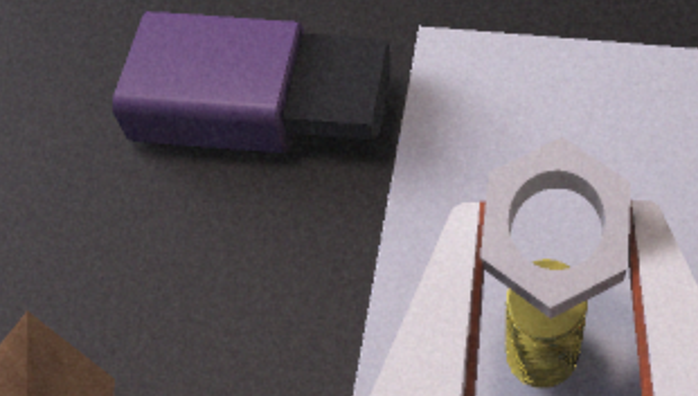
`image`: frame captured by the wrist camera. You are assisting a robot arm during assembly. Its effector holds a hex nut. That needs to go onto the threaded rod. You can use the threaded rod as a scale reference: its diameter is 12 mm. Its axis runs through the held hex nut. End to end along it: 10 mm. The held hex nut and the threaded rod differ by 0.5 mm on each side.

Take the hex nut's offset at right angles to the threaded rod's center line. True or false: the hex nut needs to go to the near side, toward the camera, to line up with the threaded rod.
True

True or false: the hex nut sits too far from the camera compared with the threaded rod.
True

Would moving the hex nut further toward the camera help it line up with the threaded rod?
Yes

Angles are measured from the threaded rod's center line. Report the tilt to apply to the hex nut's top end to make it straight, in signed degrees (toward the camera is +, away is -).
-12°

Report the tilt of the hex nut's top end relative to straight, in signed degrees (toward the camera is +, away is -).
+12°

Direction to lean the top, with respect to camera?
Away from the camera.
